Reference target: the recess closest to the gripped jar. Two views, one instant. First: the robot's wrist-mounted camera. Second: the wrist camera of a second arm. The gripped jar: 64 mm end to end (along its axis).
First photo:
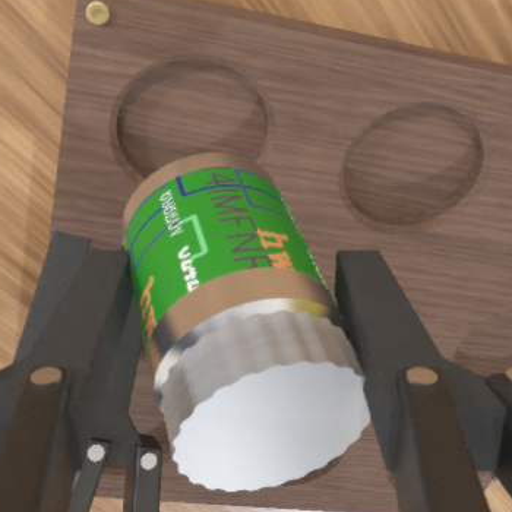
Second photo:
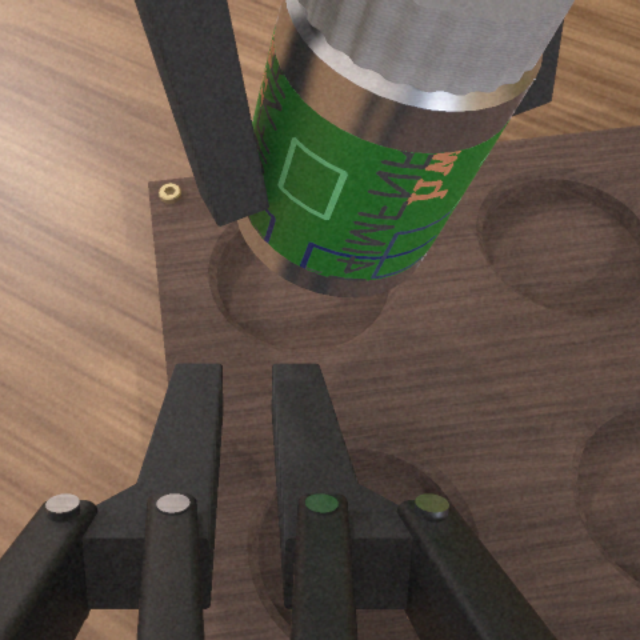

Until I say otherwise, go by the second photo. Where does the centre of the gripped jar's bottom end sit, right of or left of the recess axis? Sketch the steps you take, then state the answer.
Leading end at (330, 220), recess at (303, 270)
Gap along the axis ≈ 28.2 mm
Pushed straight in, it lands at (320, 295)
Its miss has a component of 19.8 px right
Scale that way ≈ 4.17 px/mm
Offset = 19.8 / 4.17 = 4.7 mm
Answer: Right
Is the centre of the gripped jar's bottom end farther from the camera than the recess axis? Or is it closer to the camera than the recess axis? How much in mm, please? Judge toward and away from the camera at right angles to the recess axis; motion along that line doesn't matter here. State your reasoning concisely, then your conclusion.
The second photo: leading end at (330, 220), recess at (303, 270)
The first photo: leading end at (201, 216), recess at (193, 133)
Let g be the gap along the axis, d the offset away from the second photo's camera, and s the offset to the right in the second photo
s ≈ 4.8 mm
In the second photo it looks 10.8 mm out along the axis: 0.58 g + 0.81 d - 0.02 s = 10.8
In the first photo it looks 20.8 mm out along the axis: 0.48 g - 0.75 d + 0.45 s = 20.8
Solving: g = 28.2 mm, d = -6.8 mm
Answer: 6.8 mm closer
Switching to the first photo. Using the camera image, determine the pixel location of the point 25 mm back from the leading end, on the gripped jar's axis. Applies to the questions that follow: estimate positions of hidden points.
(225, 284)
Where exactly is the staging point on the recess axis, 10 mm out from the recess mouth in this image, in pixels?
(194, 151)
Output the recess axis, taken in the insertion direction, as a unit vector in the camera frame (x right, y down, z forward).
[-0.08, -0.58, 0.81]
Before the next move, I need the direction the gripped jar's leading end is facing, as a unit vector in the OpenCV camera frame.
[-0.25, -0.62, 0.74]
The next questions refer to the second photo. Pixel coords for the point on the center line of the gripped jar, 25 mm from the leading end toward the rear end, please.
(366, 132)
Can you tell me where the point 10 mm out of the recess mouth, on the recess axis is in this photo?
(305, 245)
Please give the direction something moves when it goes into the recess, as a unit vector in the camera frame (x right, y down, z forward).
[0.01, 0.52, 0.86]
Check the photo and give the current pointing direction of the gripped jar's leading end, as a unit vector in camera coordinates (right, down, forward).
[-0.17, 0.50, 0.85]
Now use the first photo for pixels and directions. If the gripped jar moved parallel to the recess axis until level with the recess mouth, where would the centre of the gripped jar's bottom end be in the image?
(197, 159)
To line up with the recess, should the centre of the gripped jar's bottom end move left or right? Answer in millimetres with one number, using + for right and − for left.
-0.6
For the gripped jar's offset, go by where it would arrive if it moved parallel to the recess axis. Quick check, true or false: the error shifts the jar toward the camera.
False
